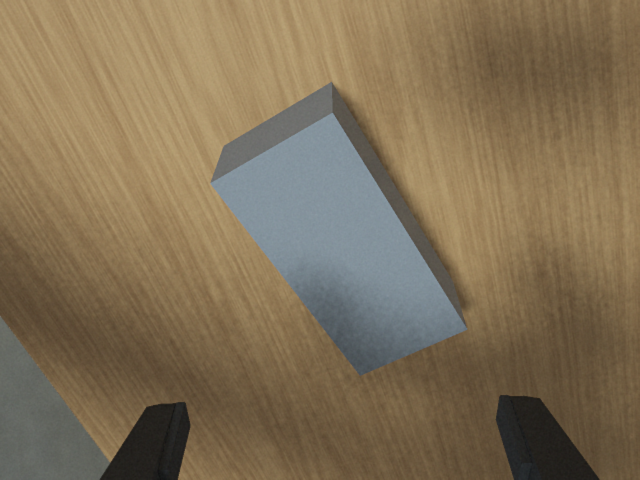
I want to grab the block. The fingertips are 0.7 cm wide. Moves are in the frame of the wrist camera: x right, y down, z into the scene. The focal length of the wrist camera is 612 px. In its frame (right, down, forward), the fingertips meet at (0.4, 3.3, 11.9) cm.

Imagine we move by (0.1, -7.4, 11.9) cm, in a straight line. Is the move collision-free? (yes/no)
no

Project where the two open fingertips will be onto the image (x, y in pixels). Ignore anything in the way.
(257, 138) and (411, 133)

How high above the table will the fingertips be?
-2.4 cm

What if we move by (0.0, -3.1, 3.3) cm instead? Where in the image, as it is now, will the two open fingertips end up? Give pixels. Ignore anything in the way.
(217, 250) and (458, 243)

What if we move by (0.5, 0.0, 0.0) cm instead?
(213, 412) and (521, 406)

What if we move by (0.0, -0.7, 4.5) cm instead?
(224, 340) and (448, 335)

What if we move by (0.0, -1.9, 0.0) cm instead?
(188, 313) and (496, 305)

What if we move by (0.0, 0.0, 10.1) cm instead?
(248, 334) and (415, 329)
